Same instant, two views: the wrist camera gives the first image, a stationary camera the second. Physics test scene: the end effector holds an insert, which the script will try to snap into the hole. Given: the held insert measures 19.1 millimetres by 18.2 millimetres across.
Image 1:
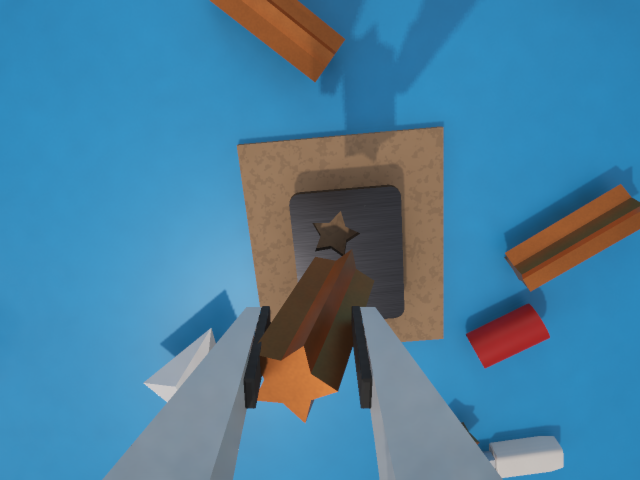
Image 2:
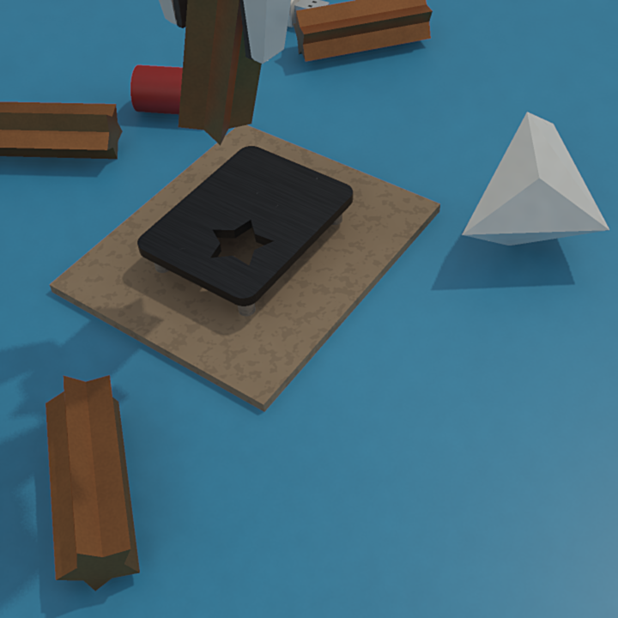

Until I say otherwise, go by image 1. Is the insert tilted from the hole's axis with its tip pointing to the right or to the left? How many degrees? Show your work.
Tip at (341, 277)
50 mm back along its center line: (291, 380)
If it were straight, that would be at (352, 378)
The difference has a component of 61.0 px to the left
At about 4.91 px/mm, that's 61.0 / 4.91 = 12.4 mm
Its rear end leans asin(12.4 / 50) = 14° that way, so its tip points to the right
So: Right, 14°

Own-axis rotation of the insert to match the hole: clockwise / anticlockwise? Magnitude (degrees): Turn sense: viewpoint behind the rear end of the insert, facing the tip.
Anticlockwise, 5°

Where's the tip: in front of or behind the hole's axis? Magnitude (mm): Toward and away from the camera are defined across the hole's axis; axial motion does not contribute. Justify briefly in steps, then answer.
Image 1: tip at (341, 277), hole at (334, 235)
Image 2: tip at (213, 116), hole at (239, 242)
Let g be the gap along the axis, d the offset away from image 1's camera, and s the offset to the right in image 1
s ≈ 0.9 mm
In image 1 it looks 12.7 mm out along the axis: 0.32 g + 0.95 d - 0.01 s = 12.7
In image 2 it looks 32.9 mm out along the axis: 0.73 g + 0.51 d + 0.46 s = 32.9
Solving: g = 46.0 mm, d = -2.1 mm
So: In front, 2.1 mm

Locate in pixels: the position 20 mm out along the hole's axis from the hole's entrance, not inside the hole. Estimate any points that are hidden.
(336, 253)

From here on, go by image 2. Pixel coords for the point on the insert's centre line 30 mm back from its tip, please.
(224, 22)

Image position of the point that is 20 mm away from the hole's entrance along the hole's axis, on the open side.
(232, 190)

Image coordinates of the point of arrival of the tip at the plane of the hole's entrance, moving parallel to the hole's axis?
(231, 246)

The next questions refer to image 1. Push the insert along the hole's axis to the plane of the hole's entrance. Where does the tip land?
(336, 229)
